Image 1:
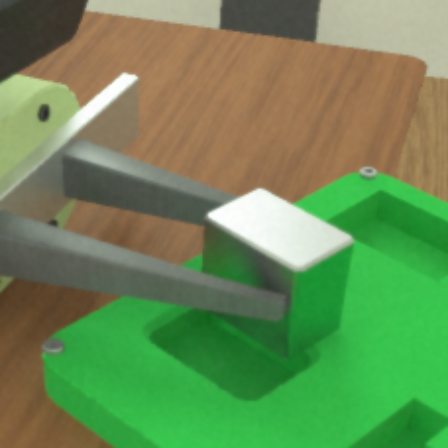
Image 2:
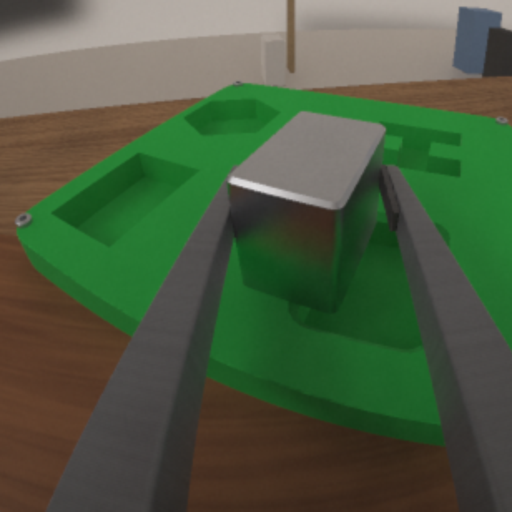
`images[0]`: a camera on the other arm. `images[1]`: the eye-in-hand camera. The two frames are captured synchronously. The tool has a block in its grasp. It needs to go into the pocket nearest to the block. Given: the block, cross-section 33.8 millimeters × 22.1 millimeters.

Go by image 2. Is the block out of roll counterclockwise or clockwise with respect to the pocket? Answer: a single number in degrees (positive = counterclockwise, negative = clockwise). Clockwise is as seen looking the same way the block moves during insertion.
-1

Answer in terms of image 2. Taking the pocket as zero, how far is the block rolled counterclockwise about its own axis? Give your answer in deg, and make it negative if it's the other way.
-1

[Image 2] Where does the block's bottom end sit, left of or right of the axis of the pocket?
Left

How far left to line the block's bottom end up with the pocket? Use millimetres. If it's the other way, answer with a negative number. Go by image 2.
-15.1

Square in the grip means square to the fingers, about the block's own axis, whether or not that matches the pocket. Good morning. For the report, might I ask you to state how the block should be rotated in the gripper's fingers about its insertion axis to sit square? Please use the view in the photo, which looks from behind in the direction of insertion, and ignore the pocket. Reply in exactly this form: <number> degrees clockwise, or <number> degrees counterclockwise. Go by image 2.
22 degrees counterclockwise

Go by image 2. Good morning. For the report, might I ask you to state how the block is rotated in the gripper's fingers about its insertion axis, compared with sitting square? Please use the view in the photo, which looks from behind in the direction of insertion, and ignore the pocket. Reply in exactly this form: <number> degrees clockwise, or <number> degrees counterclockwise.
22 degrees clockwise

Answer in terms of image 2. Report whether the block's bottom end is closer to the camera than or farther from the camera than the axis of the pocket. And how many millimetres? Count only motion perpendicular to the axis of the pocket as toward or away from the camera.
Farther, 3.6 mm

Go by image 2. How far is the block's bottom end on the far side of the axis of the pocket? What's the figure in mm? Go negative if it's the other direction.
3.6
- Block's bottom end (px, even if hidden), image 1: (268, 317)
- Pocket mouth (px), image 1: (230, 342)
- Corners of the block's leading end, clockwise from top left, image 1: (201, 306), (252, 278), (337, 329), (286, 360)
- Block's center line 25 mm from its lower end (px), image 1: (277, 239)
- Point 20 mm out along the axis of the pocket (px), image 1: (235, 280)
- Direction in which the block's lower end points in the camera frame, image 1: [-0.01, 0.71, 0.70]
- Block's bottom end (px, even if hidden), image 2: (315, 252)
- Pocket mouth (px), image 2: (379, 268)
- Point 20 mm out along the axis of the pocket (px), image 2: (388, 199)
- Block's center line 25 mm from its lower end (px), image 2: (315, 163)
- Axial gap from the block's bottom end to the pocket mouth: 0.3 mm
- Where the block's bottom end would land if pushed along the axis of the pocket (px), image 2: (315, 253)
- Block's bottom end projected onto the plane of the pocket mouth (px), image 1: (268, 318)
